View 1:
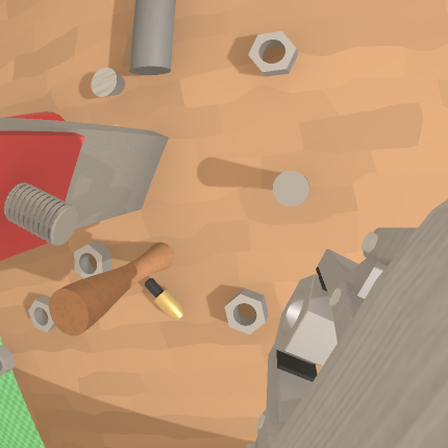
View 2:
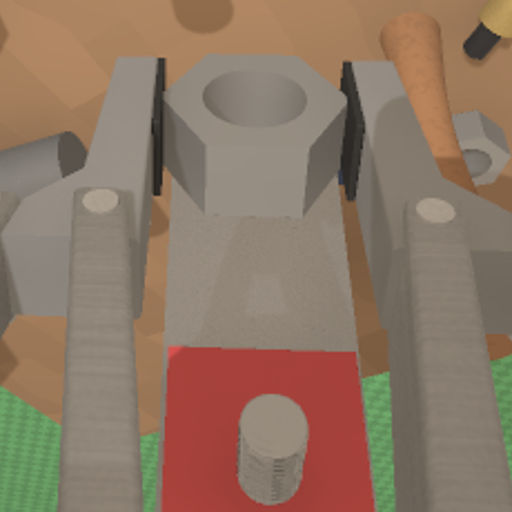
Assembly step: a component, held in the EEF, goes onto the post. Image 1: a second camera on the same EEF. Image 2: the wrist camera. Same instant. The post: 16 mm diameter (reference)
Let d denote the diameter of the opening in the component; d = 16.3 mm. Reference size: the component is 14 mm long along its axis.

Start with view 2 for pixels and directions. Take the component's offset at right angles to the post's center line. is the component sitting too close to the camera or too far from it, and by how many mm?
too far from the camera, 1.6 mm
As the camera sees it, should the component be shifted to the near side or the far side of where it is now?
the near side
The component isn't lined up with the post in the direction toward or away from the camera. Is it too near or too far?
Too far
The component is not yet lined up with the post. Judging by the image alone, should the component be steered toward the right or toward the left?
Toward the right
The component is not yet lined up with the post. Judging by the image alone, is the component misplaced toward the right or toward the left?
Toward the left
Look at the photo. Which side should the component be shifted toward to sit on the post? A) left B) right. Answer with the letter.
B
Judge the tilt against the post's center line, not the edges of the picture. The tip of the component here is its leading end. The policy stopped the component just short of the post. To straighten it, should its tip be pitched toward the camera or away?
Its tip should be pitched away from the camera.
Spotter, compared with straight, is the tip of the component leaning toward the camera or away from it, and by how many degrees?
Toward the camera, 10°
